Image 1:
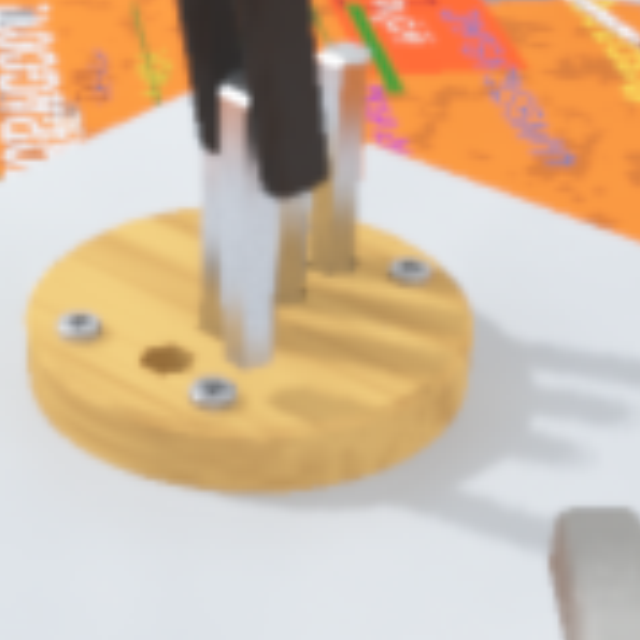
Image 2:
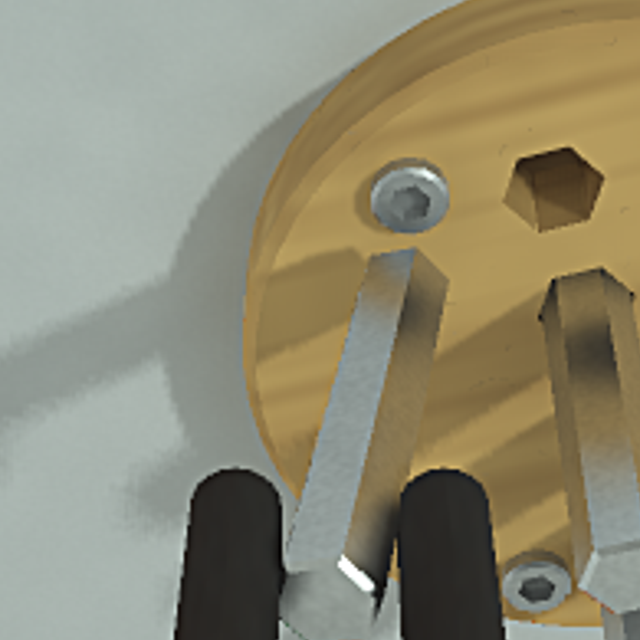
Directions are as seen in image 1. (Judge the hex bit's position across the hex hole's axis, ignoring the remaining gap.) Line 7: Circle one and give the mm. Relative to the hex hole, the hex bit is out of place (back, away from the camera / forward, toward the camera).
Forward, toward the camera, 7.9 mm

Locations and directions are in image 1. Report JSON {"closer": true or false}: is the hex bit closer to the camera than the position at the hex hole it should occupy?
{"closer": true}

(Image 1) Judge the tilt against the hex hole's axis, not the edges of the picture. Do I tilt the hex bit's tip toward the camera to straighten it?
Yes.

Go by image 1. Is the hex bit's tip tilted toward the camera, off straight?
No.

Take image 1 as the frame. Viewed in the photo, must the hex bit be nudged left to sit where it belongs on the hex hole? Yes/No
Yes

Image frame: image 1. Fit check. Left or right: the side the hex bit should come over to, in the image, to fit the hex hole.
Left

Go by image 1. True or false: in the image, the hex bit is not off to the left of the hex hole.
True
